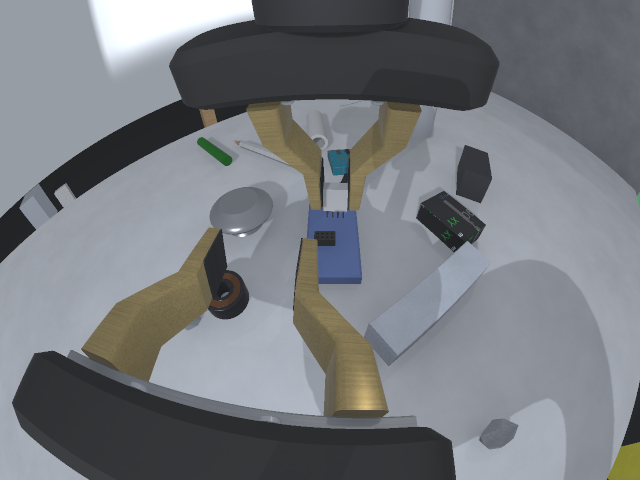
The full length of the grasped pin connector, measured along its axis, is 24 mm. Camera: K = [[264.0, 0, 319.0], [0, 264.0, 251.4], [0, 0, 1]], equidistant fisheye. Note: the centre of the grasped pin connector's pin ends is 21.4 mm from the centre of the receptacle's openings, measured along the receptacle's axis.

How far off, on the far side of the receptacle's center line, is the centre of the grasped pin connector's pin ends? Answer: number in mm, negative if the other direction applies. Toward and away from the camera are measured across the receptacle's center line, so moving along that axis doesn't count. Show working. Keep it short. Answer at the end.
Bottom at (335, 215), receptacle at (324, 235)
Gap along the axis ≈ 21.4 mm
Pushed straight in, it lands at (334, 236)
Its miss has a component of 1.3 px to the near side
Scale that way ≈ 1.03 px/mm
Offset = 1.3 / 1.03 = 1.3 mm
So: -1.3
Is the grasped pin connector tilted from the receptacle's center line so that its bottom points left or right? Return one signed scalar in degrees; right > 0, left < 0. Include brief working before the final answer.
Bottom at (335, 215)
20 mm back along its center line: (335, 191)
If it were straight, that would be at (335, 192)
The difference has a component of 0.1 px left
At about 1.62 px/mm, that's 0.1 / 1.62 = 0.1 mm
Its back end leans asin(0.1 / 20) = 0° that way
So: 0
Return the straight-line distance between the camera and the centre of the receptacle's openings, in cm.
19.3 cm
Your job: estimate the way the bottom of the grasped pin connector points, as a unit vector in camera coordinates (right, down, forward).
[0.03, 0.63, 0.77]
